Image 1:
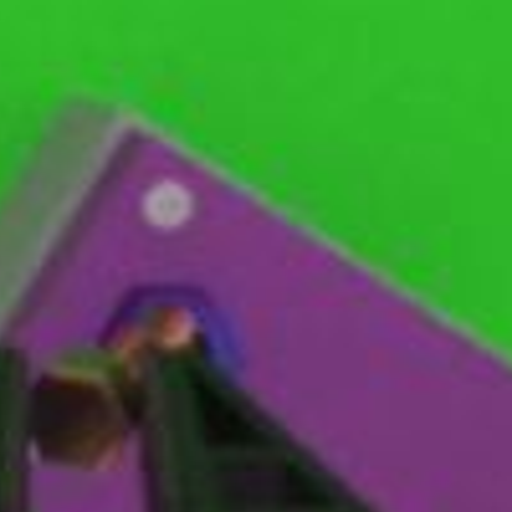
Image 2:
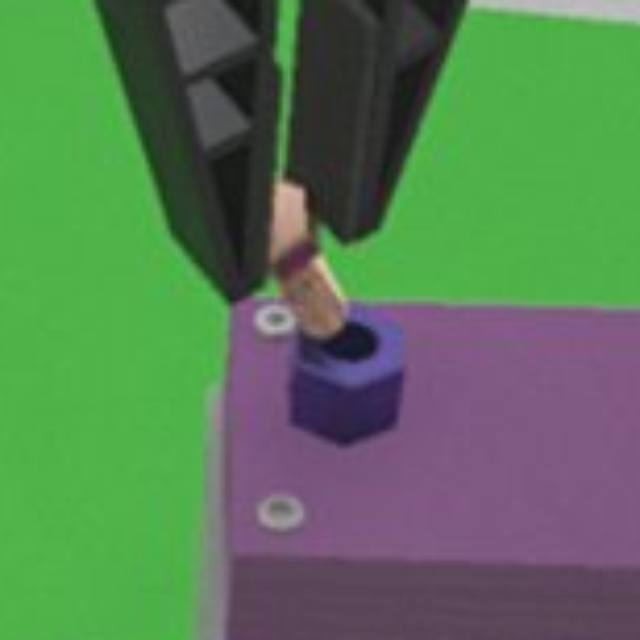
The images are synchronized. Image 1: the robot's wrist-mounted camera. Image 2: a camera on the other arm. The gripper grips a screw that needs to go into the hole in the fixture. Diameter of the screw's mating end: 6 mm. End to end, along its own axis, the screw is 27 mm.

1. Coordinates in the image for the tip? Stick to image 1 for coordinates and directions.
[167, 328]
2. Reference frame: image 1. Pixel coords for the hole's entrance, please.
[178, 359]
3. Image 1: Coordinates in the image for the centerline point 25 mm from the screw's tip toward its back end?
[80, 413]
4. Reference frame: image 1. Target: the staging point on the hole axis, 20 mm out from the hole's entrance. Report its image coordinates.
[216, 399]
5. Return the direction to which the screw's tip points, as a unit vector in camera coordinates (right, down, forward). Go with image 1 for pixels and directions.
[0.29, -0.23, 0.93]
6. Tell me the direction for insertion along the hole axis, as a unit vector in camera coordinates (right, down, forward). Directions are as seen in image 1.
[-0.18, -0.09, 0.98]
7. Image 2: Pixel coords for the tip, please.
[322, 315]
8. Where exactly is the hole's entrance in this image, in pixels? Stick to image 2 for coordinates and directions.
[349, 341]
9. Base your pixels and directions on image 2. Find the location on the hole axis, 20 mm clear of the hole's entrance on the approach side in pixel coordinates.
[366, 211]
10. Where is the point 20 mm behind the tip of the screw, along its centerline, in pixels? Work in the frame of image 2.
[282, 244]
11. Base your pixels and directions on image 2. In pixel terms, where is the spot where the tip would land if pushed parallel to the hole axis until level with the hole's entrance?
[321, 327]
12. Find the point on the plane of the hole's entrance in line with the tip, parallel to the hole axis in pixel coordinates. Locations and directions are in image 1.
[164, 325]
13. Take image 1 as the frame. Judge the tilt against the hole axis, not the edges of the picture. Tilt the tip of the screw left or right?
Left
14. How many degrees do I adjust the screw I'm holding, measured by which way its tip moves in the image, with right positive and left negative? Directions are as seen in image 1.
-27.2°
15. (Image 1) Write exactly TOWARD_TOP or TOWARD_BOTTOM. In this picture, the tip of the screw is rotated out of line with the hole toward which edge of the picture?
TOWARD_TOP
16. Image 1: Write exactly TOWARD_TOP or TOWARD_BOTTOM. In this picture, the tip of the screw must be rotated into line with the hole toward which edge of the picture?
TOWARD_BOTTOM
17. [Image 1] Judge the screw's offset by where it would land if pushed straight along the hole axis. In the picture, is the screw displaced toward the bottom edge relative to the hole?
No
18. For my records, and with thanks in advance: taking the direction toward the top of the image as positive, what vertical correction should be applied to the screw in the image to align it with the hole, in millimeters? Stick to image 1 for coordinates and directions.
-3.6 mm
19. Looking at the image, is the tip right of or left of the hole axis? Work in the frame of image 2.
Left
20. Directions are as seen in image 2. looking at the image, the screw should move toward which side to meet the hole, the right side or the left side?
the right side
